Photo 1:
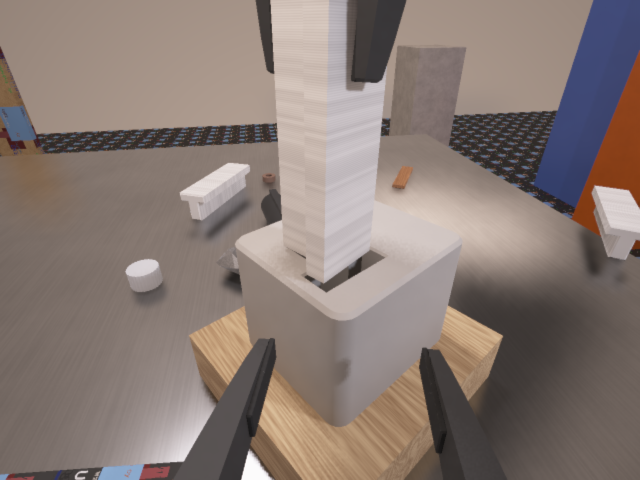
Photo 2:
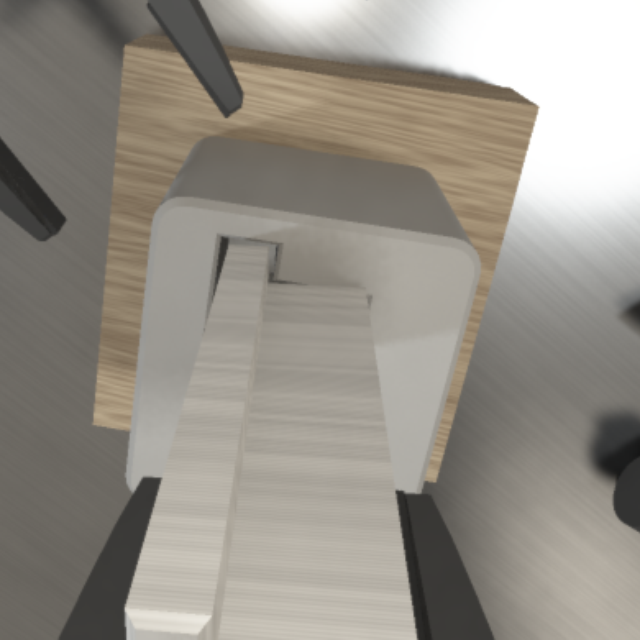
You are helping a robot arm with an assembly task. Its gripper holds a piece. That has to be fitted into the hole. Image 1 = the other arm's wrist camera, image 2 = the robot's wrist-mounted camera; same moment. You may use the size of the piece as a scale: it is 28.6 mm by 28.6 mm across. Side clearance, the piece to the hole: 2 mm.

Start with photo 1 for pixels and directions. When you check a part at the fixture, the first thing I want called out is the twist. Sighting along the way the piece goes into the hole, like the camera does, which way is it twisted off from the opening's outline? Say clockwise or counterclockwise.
counterclockwise

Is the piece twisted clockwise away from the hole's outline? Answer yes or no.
No

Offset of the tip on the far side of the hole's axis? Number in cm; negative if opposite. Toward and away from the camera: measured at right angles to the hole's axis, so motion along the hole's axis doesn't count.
-0.1

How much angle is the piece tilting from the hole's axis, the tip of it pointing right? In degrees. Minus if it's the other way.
-1

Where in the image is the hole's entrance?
(328, 254)

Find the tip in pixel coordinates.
(319, 254)

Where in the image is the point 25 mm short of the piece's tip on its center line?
(319, 197)

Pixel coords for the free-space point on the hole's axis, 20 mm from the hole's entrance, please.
(328, 209)

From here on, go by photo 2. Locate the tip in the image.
(295, 307)

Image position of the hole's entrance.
(285, 319)

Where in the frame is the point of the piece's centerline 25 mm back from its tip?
(292, 365)

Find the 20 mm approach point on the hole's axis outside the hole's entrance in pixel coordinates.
(283, 364)

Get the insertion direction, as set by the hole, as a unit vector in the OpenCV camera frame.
[0.09, -0.35, 0.93]

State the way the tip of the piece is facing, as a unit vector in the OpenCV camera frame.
[0.11, -0.36, 0.93]

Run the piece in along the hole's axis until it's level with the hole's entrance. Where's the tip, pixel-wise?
(295, 307)

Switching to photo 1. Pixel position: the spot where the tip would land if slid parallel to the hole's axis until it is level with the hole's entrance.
(319, 255)

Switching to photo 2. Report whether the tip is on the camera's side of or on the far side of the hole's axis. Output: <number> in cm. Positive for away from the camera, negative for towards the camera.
-0.3

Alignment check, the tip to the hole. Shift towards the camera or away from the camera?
Away
